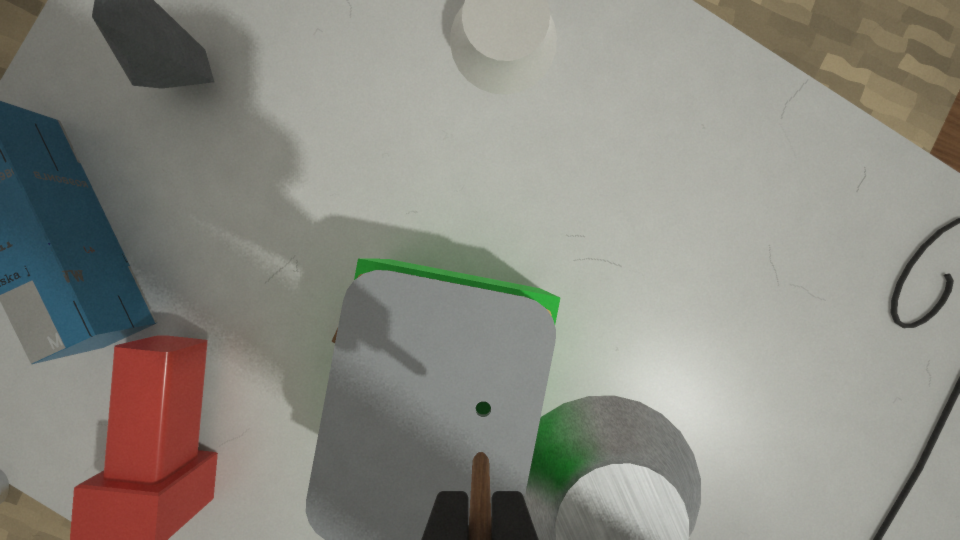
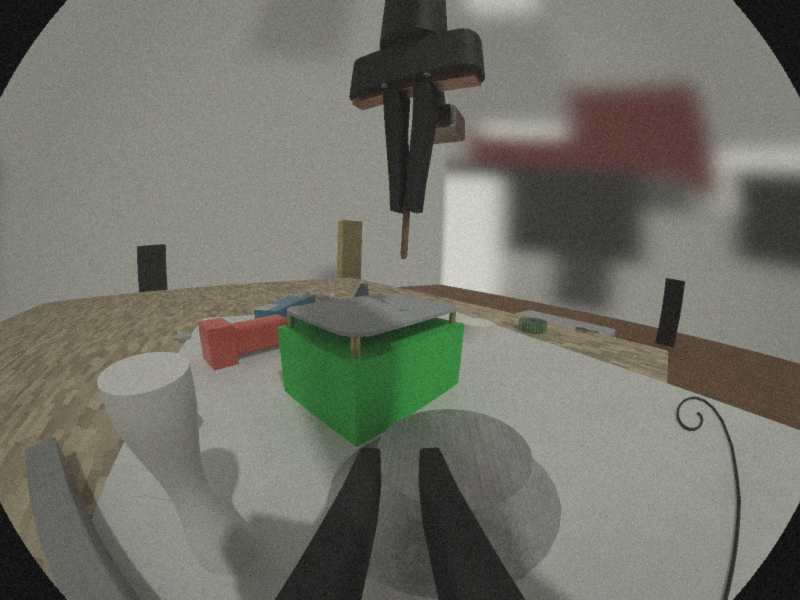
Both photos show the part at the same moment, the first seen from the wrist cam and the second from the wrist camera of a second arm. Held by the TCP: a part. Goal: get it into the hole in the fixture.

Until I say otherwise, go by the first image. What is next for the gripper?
Tilt the part's rear end 4.0° away from the camera, pivoting on its tip. Move the part 1.0 mm right. Then slide it straight in.
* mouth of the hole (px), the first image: (483, 409)
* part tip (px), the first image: (480, 457)
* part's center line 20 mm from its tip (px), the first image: (480, 496)
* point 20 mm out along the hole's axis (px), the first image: (483, 433)
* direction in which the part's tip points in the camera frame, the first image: [0.01, 0.05, 1.00]
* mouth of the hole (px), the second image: (403, 310)
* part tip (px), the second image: (403, 258)
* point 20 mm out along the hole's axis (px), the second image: (404, 280)
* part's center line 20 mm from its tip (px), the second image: (405, 229)
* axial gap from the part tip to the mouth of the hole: 34.6 mm
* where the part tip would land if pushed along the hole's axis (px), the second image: (401, 310)
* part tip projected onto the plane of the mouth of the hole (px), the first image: (480, 409)
